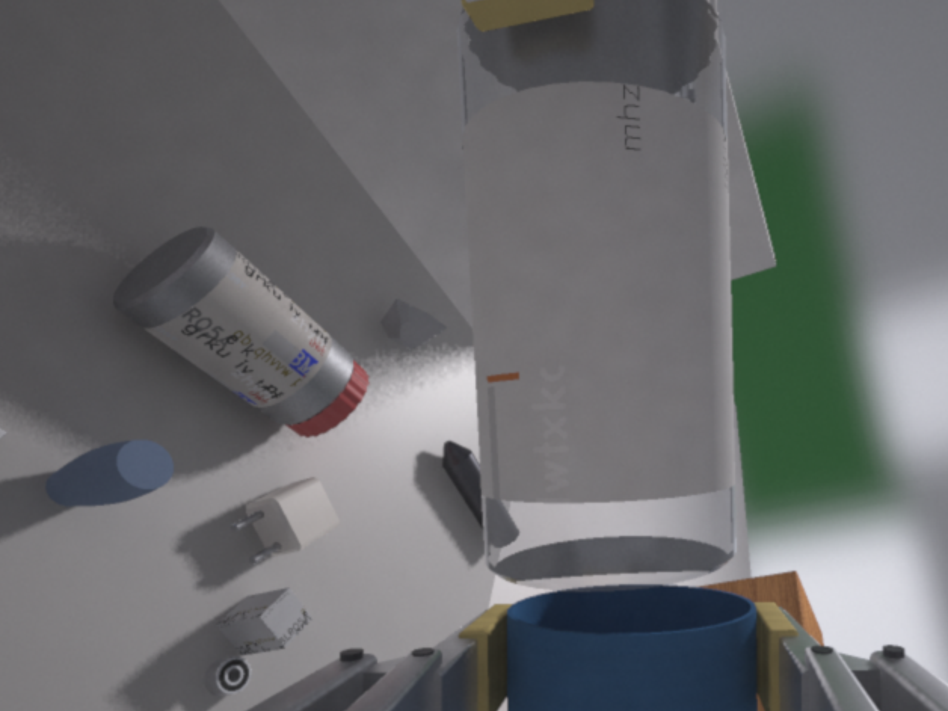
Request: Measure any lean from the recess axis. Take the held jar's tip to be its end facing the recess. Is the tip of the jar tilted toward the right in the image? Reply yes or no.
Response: yes
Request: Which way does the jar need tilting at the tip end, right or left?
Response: Left
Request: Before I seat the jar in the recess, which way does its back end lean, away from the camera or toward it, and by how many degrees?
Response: Toward the camera, by 6 degrees.
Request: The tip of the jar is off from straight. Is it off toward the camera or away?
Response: away
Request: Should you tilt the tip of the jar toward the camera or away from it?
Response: toward
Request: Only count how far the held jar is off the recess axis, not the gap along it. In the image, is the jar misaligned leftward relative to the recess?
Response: Yes
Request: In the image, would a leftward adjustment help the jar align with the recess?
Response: No
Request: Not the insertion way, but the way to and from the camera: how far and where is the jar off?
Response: 16 mm too close to the camera
